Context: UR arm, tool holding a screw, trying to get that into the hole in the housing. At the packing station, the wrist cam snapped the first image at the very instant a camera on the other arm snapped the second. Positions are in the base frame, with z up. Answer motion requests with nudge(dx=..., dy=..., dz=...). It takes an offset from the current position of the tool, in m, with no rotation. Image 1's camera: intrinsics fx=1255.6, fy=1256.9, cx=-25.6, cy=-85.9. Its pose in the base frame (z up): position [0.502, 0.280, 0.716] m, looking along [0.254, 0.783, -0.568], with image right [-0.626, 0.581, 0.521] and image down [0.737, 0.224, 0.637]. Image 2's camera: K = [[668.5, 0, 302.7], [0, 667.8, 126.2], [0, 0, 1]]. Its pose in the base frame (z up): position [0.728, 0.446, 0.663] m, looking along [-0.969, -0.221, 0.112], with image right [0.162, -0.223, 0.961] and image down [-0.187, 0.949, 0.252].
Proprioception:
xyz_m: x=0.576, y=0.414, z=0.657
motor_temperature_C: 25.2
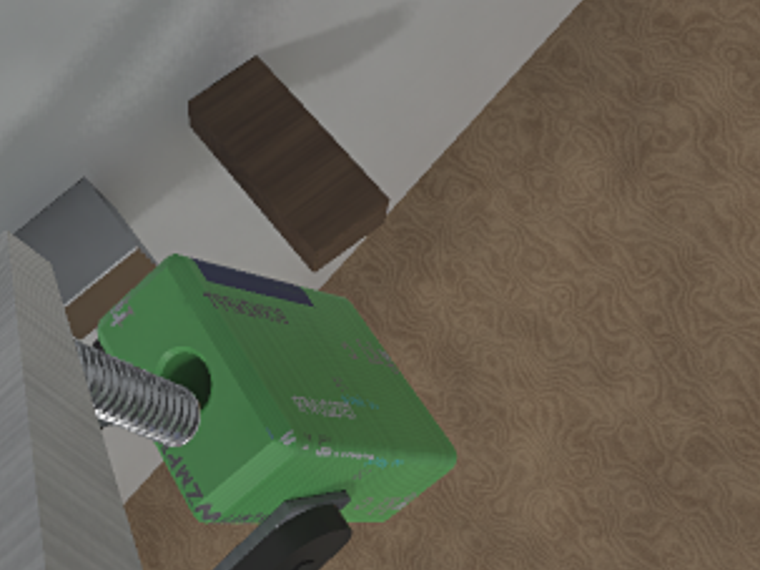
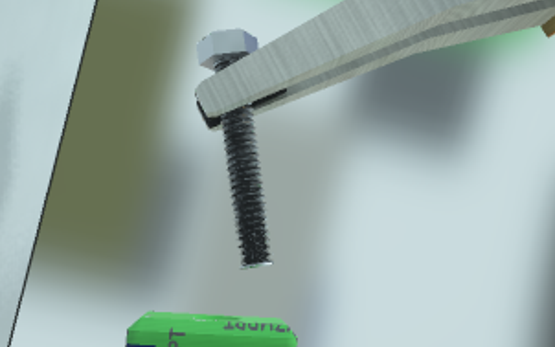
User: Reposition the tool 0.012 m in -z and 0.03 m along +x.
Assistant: nudge(dx=0.030, dy=0.000, dz=-0.012)

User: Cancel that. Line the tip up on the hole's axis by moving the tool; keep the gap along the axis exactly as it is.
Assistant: nudge(dx=0.002, dy=0.001, dz=-0.008)
